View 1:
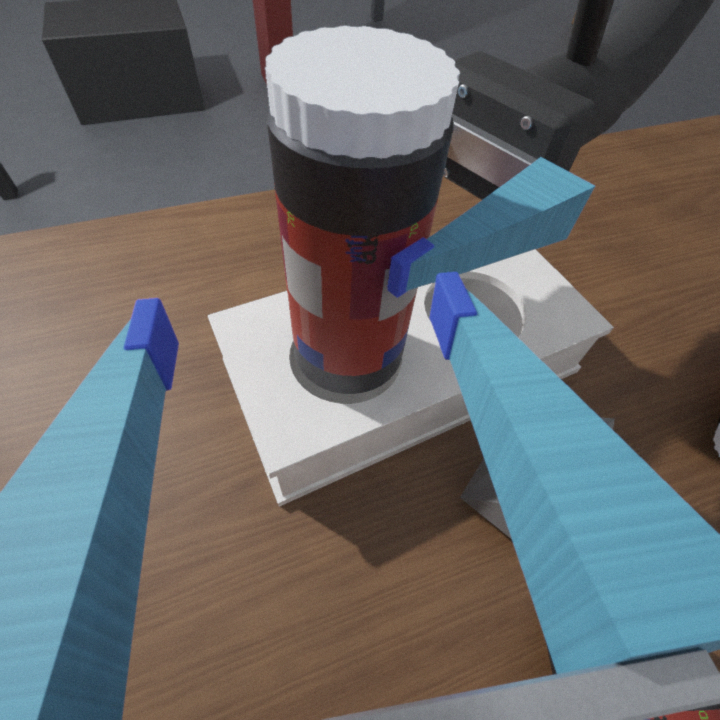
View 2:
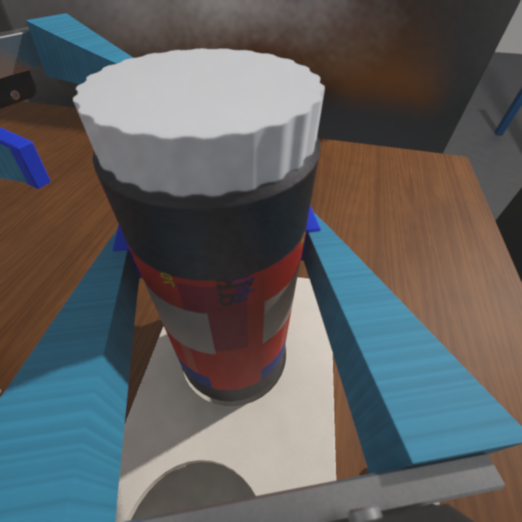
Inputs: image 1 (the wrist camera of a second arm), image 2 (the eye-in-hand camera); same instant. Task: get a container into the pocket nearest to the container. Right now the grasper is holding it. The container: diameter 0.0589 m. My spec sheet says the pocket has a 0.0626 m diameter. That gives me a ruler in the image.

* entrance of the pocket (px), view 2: (234, 350)
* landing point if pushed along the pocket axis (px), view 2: (233, 352)
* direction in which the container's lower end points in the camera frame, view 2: [-0.01, 0.67, 0.74]
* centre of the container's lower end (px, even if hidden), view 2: (232, 348)
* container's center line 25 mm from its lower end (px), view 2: (230, 327)
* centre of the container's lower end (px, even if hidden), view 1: (348, 349)
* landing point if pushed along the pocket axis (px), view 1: (348, 354)

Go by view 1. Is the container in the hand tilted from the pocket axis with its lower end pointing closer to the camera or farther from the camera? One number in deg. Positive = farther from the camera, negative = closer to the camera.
0.1
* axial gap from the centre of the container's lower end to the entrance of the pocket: 0.004 m

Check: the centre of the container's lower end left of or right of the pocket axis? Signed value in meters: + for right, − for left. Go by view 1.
0.001

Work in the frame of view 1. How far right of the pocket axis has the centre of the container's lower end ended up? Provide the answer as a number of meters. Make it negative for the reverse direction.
0.001
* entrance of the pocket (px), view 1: (345, 354)
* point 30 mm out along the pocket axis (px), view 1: (347, 319)
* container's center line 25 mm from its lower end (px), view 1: (350, 320)
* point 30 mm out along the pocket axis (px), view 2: (231, 324)

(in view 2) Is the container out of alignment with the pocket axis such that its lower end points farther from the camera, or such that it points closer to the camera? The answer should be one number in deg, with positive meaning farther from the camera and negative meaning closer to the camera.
0.0
